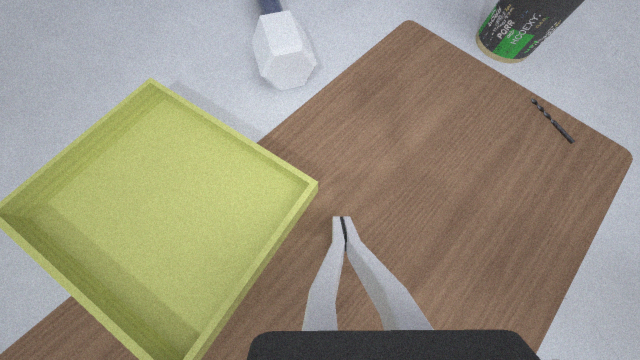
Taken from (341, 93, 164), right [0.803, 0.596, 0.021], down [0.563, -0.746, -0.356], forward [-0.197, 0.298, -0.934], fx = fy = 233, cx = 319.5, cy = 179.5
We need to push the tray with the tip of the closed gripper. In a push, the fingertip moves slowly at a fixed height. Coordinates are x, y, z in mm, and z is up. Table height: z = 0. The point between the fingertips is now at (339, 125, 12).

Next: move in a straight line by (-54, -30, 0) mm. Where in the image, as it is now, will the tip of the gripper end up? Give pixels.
(247, 212)

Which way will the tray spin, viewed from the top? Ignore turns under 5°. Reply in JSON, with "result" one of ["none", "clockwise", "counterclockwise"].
{"result": "none"}
